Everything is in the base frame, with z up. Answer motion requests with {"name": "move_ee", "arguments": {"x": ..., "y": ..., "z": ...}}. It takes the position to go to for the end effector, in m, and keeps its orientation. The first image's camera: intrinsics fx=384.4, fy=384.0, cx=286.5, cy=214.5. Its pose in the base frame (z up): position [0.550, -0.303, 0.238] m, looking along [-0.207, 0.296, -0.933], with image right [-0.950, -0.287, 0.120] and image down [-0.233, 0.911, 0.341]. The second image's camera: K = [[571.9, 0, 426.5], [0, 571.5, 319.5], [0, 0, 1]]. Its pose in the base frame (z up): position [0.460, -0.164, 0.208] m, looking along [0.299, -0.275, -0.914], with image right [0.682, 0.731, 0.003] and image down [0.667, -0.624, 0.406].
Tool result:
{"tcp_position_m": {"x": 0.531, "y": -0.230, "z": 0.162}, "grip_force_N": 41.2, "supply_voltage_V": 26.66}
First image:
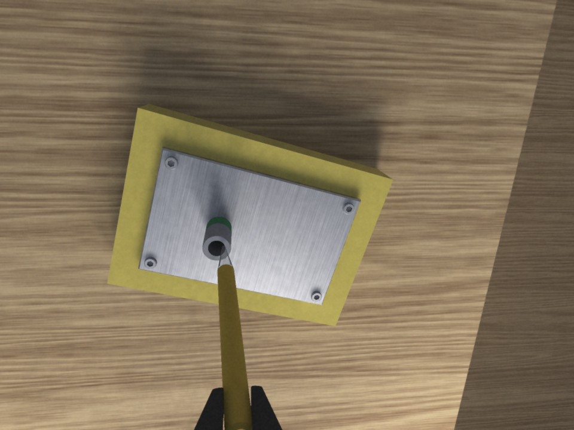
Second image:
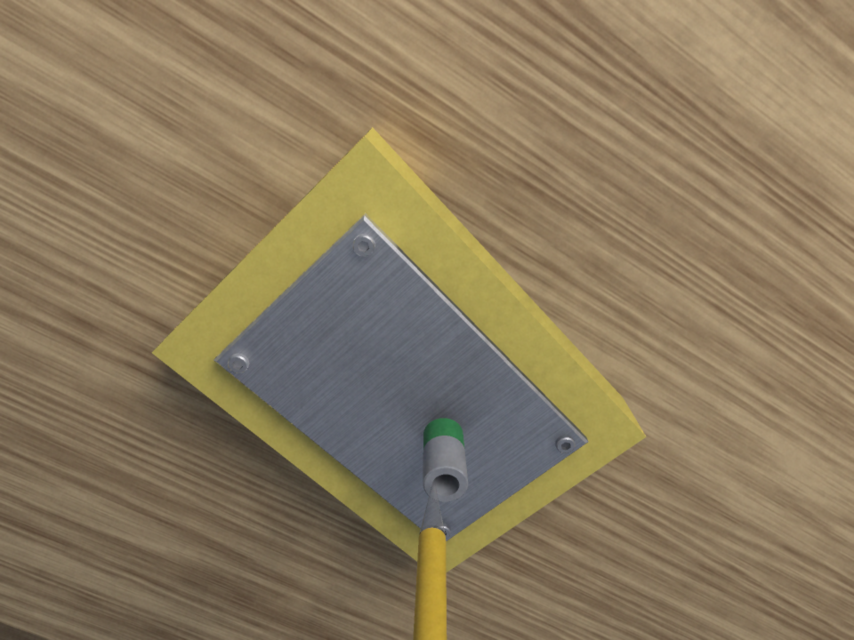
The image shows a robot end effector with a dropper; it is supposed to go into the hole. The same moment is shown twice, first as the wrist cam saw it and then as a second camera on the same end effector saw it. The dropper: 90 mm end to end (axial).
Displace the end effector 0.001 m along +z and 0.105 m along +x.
{"name": "move_ee", "arguments": {"x": 0.636, "y": -0.230, "z": 0.163}}

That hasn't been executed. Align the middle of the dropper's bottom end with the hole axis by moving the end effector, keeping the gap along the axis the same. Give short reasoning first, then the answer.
Now at {"x": 0.531, "y": -0.230, "z": 0.162}
Move by {"x": 0.003, "y": 0.002, "z": 0.000}
x: 0.531 + 0.003 = 0.534
y: -0.230 + 0.002 = -0.228
z: 0.162 + 0.000 = 0.162
Final answer: {"name": "move_ee", "arguments": {"x": 0.534, "y": -0.228, "z": 0.162}}
